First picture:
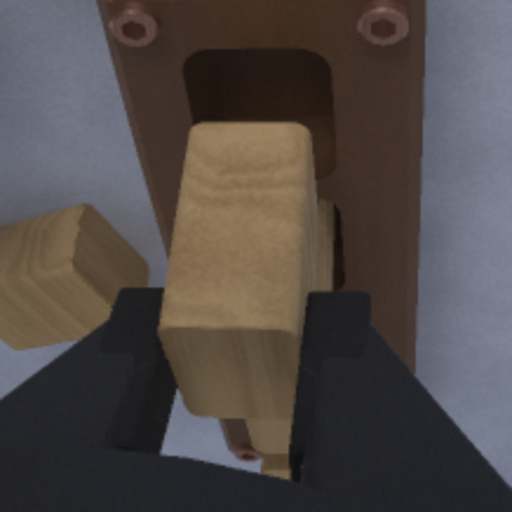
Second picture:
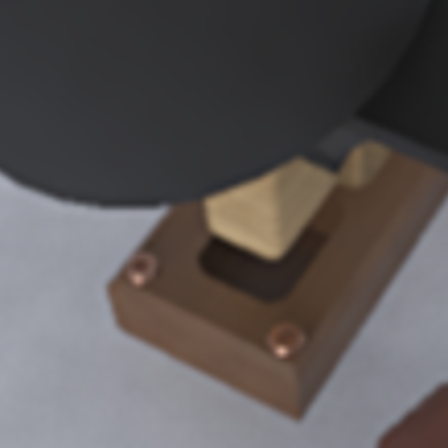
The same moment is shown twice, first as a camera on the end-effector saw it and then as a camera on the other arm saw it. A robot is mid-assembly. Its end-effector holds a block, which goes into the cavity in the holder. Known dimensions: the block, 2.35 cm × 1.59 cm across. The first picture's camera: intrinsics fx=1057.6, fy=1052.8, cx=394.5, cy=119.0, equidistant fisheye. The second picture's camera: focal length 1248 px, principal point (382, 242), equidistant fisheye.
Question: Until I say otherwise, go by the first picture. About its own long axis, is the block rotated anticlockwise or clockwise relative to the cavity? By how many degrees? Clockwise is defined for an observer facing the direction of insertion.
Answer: 0 deg
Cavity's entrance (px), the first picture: (262, 119)
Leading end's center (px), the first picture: (257, 179)
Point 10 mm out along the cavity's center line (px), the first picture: (256, 174)
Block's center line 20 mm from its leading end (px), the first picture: (244, 303)
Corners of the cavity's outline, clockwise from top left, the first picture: (177, 49), (330, 48), (338, 181), (205, 180)
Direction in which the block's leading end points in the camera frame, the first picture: [0.00, -0.74, 0.67]
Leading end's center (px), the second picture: (273, 200)
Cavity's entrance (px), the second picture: (271, 236)
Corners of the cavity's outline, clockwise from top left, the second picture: (264, 168), (352, 207), (278, 310), (188, 266)
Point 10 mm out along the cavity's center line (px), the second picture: (268, 204)
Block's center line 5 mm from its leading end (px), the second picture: (272, 183)
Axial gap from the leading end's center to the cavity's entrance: 0.95 cm
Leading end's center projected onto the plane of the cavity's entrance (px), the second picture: (276, 230)
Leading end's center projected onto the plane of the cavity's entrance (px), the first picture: (262, 126)
